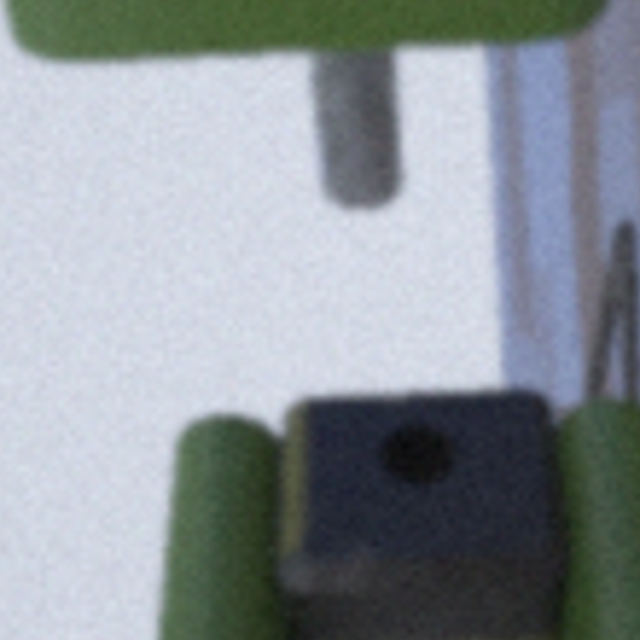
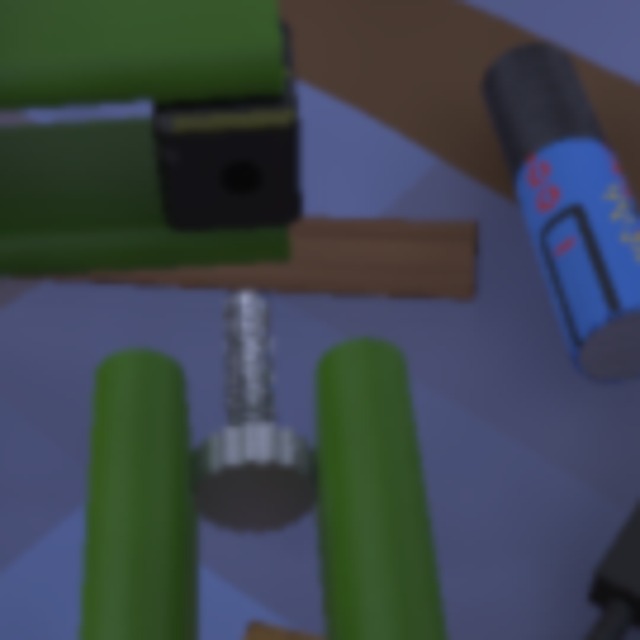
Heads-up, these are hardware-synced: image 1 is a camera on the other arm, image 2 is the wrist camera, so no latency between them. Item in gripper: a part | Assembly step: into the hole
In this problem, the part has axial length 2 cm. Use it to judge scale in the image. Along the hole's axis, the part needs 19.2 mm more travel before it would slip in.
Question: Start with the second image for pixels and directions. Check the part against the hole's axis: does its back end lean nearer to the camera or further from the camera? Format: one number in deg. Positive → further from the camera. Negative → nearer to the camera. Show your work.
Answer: If it were straight, the part would be seen about 46° from end-on
It's seen about 46° from end-on
Its back end leans 46 - 46 = 0°
=> 0

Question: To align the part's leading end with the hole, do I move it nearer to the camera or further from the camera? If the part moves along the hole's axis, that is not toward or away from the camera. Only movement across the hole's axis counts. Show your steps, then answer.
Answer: The second image: tip at (246, 306), hole at (242, 178)
The first image: tip at (362, 187), hole at (418, 454)
Let g be the gap along the axis, d the offset away from the second image's camera, and s the offset to the right in the second image
s ≈ -0.1 mm
In the second image it looks 10.9 mm out along the axis: 0.65 g + 0.76 d = 10.9
In the first image it looks -2.1 mm across the axis (right is positive): 1.0 d + 0.02 s = -2.1
Solving: g = 19.2 mm, d = -2.1 mm
=> Further

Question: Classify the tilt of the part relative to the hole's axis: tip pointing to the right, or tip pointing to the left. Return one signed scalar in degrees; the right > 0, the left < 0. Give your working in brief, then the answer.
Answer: Tip at (246, 306)
10 mm back along its center line: (250, 396)
If it were straight, that would be at (249, 397)
The difference has a component of 0.7 px to the right
At about 12.57 px/mm, that's 0.7 / 12.57 = 0.1 mm
Its back end leans asin(0.1 / 10) = 1° that way, so its tip points to the left
=> -1
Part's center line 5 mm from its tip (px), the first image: (355, 101)
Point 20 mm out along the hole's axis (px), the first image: (407, 172)
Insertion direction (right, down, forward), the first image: [0.03, 0.76, 0.65]
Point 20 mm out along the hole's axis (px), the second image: (248, 330)
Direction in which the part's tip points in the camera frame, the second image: [-0.01, -0.63, 0.78]
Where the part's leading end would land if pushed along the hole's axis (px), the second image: (240, 161)
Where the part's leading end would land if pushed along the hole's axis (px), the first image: (380, 456)
